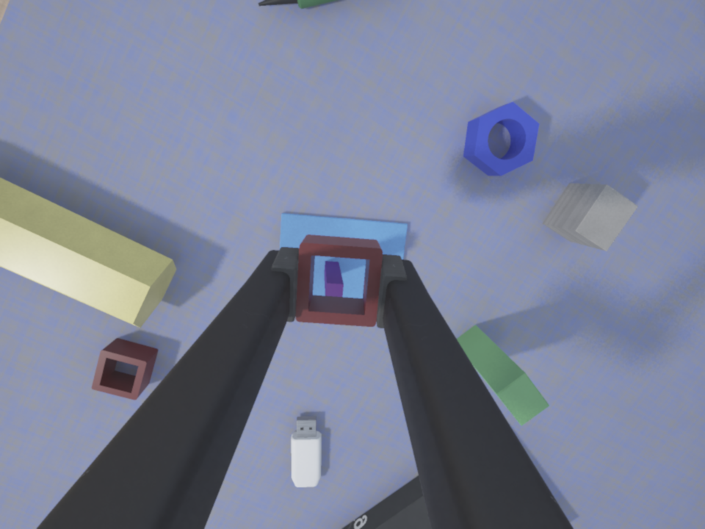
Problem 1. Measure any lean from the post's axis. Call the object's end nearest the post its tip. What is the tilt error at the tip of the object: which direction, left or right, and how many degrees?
Right, 4°
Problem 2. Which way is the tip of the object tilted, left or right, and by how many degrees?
Right, 4 degrees
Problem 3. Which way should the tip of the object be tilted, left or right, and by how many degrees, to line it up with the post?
Left, 4 degrees
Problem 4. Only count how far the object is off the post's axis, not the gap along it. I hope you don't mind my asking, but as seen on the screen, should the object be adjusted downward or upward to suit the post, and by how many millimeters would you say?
Downward, 19.9 mm
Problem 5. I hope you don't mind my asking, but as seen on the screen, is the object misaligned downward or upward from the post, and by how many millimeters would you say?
Upward, 19.9 mm
